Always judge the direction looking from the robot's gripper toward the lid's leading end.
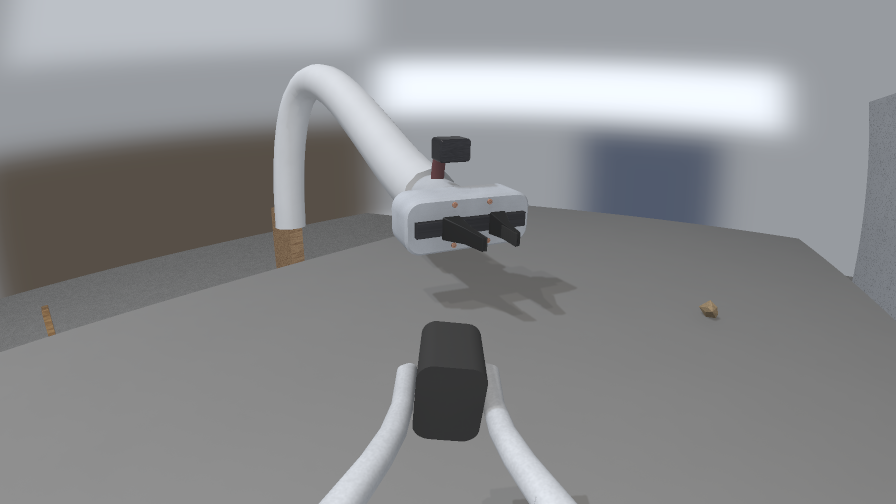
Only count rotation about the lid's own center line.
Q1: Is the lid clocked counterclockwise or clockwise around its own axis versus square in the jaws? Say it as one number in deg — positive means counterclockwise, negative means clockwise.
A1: -6
